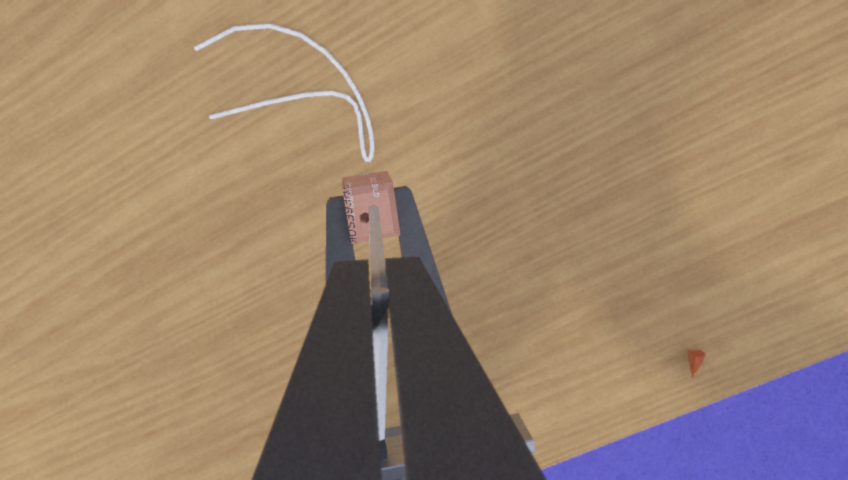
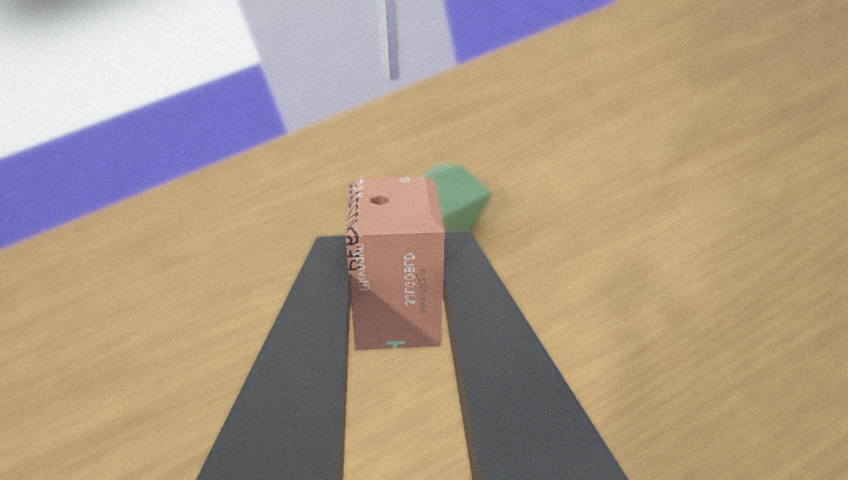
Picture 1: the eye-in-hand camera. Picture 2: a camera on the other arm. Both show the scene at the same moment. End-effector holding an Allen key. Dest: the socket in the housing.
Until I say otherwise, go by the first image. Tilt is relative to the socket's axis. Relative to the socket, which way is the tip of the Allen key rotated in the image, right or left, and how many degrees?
Right, 2 degrees

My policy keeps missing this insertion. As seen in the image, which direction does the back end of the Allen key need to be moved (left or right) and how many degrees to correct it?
Right, 2 degrees

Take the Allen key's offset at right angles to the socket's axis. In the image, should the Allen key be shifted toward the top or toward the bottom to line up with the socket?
Toward the bottom

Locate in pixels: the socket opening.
x=365, y=217

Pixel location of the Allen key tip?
x=373, y=209

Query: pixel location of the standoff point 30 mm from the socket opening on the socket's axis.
x=369, y=239

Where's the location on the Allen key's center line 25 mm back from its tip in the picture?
x=375, y=228

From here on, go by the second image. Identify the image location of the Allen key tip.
x=391, y=78

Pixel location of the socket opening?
x=379, y=198

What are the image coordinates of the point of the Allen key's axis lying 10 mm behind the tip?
x=387, y=18

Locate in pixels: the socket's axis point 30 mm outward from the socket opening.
x=373, y=31

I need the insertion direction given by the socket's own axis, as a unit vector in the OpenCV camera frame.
[0.00, 0.84, 0.55]

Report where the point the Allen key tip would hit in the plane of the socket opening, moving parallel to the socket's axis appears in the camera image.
x=394, y=181

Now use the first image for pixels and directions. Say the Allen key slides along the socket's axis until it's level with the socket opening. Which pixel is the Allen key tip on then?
x=370, y=197
